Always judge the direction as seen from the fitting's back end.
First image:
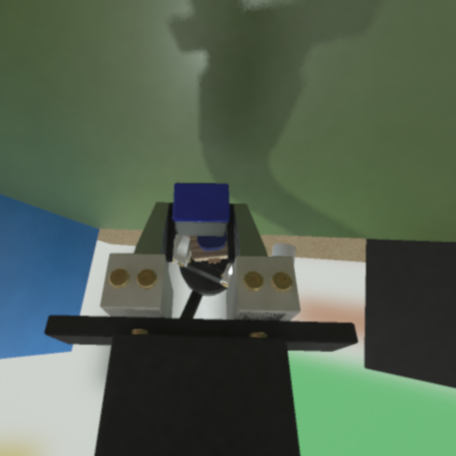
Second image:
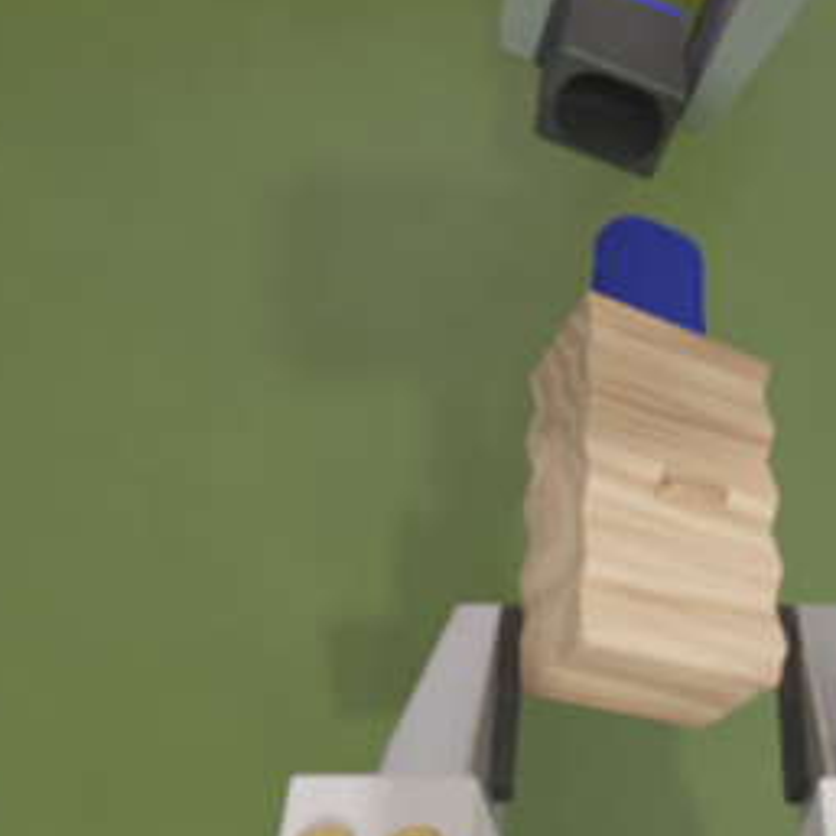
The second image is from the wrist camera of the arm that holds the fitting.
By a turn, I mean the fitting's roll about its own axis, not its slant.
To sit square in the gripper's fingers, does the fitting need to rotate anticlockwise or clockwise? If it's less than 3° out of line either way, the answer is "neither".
Anticlockwise

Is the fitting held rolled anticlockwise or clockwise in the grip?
Clockwise
